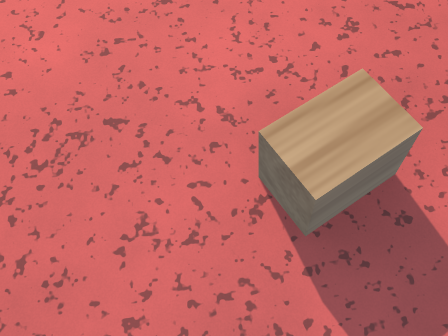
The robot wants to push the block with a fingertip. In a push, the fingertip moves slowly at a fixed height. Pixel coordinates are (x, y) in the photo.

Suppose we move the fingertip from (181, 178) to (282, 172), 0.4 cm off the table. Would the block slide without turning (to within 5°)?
Yes
